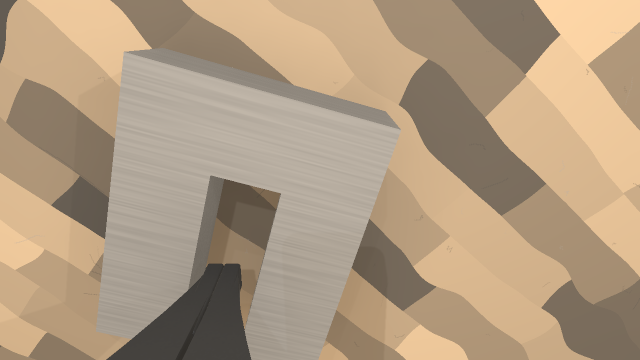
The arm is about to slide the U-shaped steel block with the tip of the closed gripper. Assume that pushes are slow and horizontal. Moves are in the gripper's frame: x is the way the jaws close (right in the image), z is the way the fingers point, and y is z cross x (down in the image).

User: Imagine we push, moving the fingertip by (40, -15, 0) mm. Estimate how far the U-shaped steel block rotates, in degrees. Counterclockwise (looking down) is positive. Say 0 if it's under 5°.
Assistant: 32

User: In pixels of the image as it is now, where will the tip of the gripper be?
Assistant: (346, 235)

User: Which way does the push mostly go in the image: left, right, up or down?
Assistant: right

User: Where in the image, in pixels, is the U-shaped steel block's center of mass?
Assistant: (243, 212)

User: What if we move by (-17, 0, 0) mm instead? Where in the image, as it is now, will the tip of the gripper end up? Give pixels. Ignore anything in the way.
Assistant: (172, 274)

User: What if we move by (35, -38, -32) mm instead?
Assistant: (334, 209)

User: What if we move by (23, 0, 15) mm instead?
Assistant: (296, 251)
